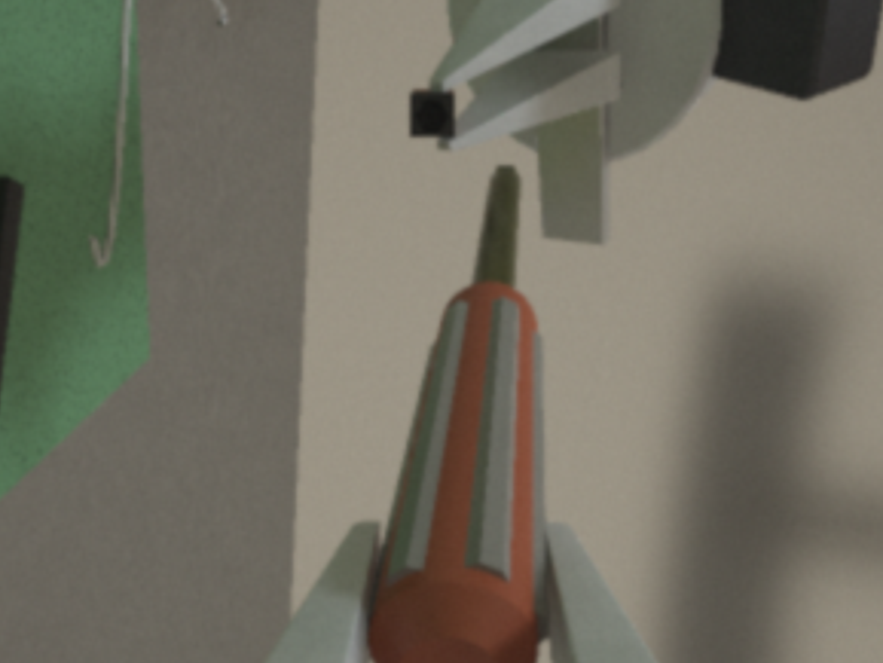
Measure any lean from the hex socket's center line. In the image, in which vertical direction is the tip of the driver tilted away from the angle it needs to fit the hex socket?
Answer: Up
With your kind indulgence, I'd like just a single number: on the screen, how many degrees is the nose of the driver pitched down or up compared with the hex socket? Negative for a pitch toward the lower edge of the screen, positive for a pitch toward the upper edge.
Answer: +7°
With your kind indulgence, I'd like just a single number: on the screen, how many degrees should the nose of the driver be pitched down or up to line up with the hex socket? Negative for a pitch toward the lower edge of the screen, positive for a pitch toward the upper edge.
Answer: -7°
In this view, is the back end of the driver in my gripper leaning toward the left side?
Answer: Yes
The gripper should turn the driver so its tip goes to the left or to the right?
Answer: So the tip goes to the left.
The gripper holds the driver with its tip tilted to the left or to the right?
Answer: The tip is tilted to the right.
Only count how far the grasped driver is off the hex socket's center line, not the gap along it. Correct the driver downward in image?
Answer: No
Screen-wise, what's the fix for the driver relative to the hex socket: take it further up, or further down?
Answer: Take it further up on the screen.
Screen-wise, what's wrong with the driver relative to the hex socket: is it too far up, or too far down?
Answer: It's too far down on the screen.
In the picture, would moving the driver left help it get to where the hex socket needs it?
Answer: Yes
